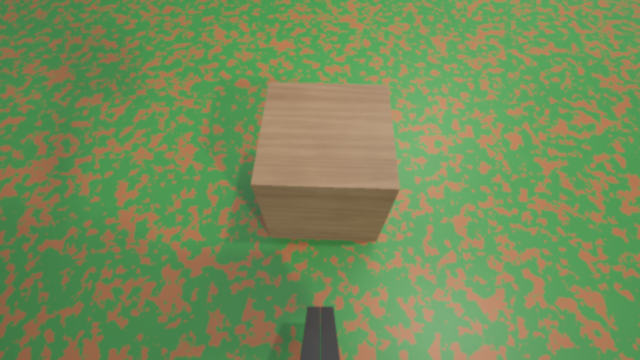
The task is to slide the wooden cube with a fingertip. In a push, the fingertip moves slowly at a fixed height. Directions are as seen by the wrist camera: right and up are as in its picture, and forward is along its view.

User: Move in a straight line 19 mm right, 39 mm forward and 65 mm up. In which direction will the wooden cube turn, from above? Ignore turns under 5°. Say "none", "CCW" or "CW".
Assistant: CCW
